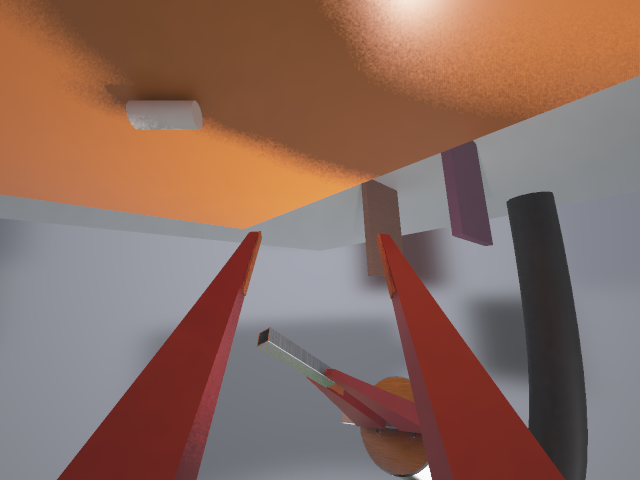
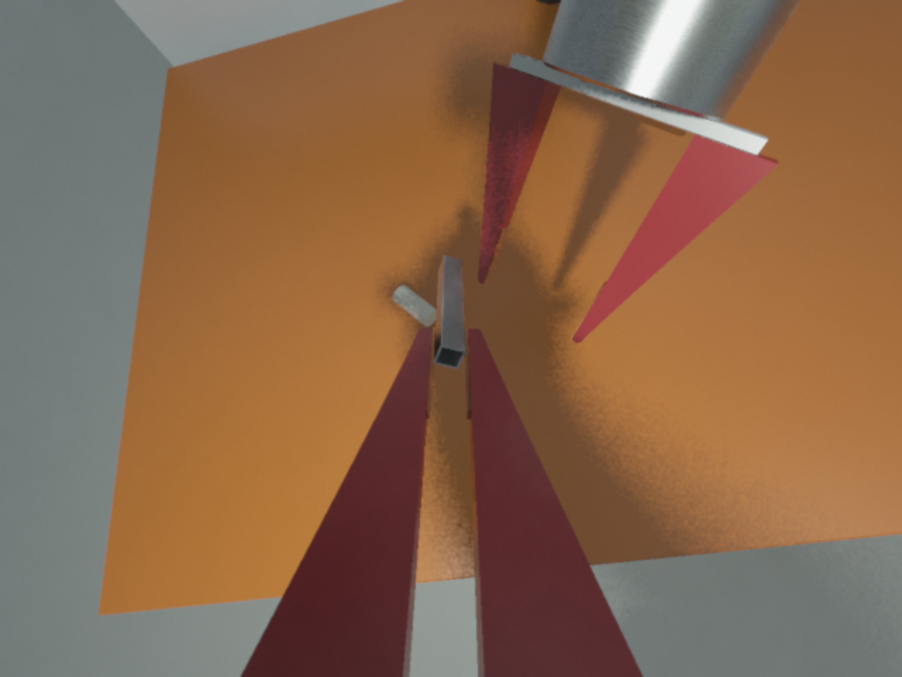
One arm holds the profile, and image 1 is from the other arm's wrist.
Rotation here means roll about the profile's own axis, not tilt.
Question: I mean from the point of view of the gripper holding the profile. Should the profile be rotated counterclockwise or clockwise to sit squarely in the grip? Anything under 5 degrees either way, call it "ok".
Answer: counterclockwise

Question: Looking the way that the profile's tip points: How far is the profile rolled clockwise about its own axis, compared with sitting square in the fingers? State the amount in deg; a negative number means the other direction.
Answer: 17

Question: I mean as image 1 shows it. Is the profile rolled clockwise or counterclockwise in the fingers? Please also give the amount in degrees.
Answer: 17 degrees counterclockwise
